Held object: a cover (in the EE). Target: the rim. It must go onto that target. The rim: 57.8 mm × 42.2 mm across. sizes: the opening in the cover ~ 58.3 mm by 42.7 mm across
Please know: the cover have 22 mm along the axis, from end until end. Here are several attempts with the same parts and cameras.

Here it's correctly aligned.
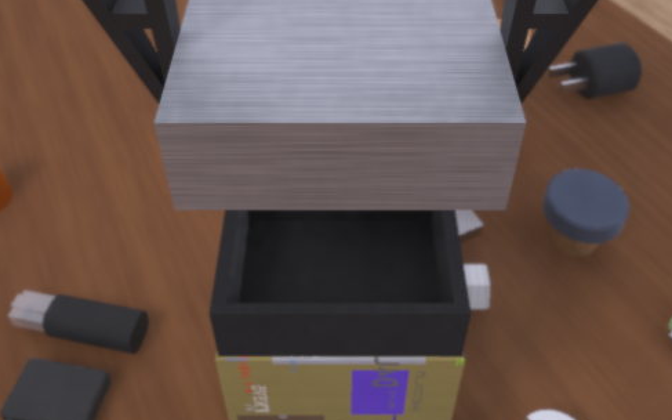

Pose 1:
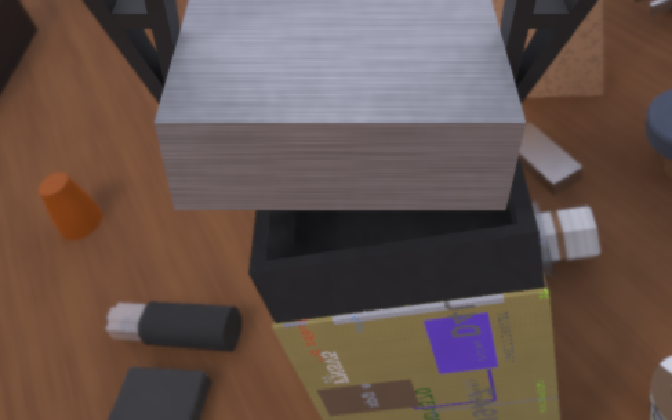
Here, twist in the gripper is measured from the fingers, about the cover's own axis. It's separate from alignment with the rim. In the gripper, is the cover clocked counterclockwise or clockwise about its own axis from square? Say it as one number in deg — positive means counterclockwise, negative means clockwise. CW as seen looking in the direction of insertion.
0.0
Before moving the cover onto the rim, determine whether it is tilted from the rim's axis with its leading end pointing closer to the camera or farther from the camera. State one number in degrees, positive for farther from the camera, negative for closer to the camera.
3.5
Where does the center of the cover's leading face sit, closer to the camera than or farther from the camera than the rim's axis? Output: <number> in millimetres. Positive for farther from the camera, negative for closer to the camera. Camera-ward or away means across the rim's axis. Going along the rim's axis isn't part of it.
3.0
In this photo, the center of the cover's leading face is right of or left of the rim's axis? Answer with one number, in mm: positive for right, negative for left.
-5.9
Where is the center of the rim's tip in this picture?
(384, 173)
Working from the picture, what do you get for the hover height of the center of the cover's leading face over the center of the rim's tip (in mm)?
14.6

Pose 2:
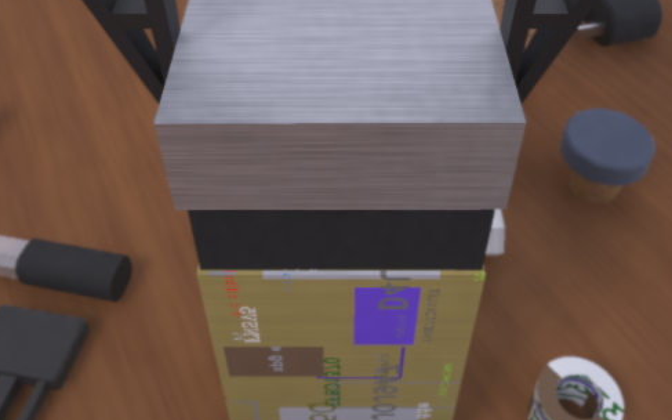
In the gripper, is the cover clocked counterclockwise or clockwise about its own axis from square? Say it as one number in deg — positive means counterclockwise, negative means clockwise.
0.0
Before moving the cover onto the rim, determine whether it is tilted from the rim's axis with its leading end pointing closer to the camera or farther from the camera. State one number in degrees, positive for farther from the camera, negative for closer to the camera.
0.0
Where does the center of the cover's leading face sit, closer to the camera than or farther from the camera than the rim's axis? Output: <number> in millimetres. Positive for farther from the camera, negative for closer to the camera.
0.0
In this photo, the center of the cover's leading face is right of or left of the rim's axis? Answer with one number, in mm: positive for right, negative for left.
-0.2
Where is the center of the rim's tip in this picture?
(341, 132)
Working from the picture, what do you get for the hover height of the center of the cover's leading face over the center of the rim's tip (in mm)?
2.1

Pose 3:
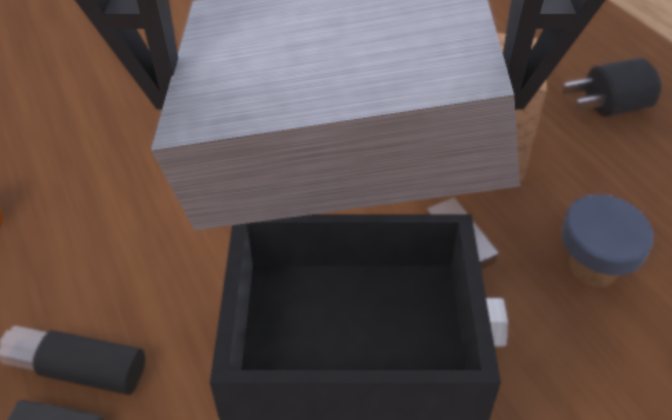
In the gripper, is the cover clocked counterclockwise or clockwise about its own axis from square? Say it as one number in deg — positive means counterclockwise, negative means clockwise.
0.0
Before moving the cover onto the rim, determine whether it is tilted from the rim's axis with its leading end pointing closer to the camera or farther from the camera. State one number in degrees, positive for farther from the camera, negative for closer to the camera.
-0.2
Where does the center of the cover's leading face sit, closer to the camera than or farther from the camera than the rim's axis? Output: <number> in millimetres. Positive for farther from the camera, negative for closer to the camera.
17.5
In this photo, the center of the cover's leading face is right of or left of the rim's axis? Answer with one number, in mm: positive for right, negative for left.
-1.2
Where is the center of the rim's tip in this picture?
(353, 289)
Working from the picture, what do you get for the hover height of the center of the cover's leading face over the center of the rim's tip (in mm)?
33.4

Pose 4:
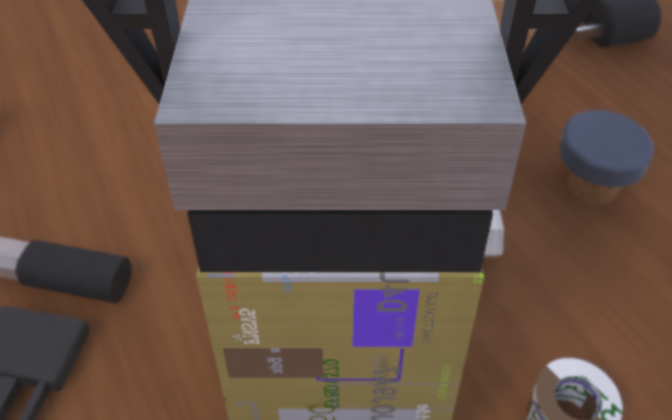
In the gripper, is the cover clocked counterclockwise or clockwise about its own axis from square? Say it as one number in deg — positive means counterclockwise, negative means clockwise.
0.0
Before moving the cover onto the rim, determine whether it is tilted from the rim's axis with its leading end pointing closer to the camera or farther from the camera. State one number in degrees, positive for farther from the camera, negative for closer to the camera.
0.2
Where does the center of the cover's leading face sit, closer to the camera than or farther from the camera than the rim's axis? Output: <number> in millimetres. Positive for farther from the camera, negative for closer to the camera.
0.0
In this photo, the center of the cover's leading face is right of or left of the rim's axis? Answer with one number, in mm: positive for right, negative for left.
0.0
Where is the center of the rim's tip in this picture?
(340, 135)
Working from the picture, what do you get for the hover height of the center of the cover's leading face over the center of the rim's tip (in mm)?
3.0

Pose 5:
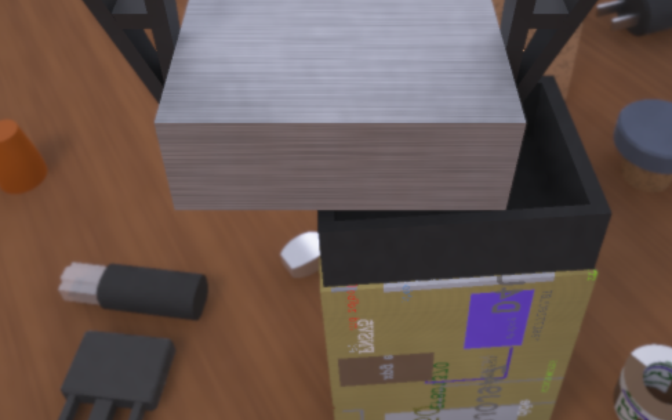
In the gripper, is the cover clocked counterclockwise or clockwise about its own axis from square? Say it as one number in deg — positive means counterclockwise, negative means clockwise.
0.0
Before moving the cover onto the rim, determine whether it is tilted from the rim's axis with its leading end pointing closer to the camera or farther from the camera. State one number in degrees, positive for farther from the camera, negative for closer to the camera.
-0.3
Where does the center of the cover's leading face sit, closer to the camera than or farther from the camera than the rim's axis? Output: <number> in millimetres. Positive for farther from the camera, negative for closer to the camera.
-3.4
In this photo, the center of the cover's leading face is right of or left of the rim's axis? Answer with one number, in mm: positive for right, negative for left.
-22.9
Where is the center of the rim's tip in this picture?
(447, 145)
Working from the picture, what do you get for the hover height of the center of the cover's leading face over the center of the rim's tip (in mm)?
9.1
